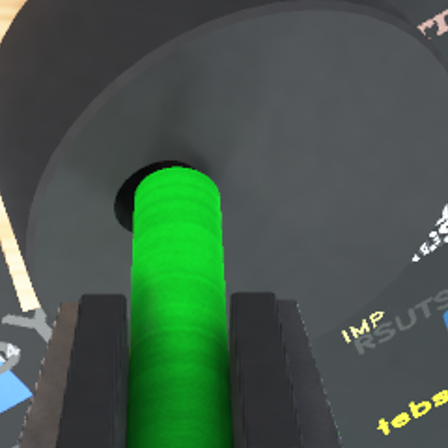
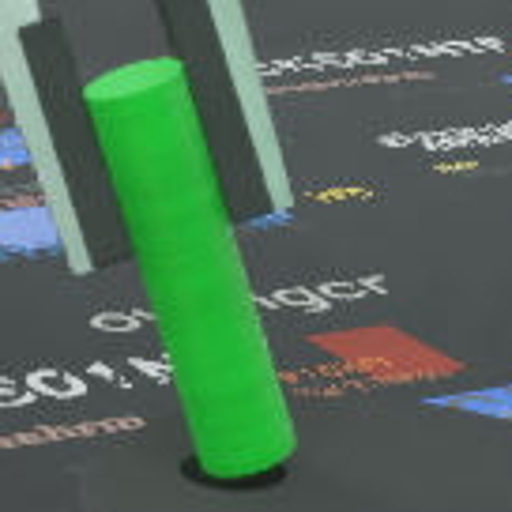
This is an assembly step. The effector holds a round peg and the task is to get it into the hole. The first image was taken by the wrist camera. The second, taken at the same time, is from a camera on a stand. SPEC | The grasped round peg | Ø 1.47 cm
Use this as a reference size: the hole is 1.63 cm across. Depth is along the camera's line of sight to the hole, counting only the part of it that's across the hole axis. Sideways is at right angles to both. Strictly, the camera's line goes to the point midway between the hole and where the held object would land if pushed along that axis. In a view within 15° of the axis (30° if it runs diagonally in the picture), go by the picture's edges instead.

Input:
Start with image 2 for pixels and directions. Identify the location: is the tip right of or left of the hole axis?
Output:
right

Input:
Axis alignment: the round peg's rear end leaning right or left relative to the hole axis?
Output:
left

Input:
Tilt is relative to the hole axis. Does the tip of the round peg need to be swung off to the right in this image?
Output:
No.

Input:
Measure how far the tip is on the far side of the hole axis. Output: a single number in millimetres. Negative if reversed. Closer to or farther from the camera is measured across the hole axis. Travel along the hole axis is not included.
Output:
1.4

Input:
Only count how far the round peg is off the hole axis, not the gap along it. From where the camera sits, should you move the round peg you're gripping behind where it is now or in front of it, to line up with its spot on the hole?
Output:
In front

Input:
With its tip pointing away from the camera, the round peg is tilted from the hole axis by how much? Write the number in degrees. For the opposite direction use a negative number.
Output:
4

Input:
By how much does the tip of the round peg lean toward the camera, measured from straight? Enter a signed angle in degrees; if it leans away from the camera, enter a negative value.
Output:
-4°

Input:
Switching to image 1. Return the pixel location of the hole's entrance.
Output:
[159, 198]

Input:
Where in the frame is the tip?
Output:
[177, 200]

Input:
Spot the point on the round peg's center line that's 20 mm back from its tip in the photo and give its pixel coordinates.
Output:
[178, 284]

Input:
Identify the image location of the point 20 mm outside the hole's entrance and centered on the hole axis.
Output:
[198, 275]

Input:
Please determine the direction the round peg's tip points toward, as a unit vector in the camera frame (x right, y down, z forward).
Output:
[-0.01, -0.70, 0.71]

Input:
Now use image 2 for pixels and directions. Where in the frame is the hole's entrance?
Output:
[232, 470]

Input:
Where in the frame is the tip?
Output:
[248, 452]

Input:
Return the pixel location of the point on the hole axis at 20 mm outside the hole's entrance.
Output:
[238, 345]

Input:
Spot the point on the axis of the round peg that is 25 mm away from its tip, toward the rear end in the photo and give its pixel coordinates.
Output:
[202, 304]

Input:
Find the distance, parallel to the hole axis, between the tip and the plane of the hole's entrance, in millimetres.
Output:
2.5 mm

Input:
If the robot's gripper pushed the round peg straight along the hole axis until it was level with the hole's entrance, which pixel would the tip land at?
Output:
[247, 467]

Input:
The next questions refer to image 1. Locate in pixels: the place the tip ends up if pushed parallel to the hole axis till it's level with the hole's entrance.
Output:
[172, 191]
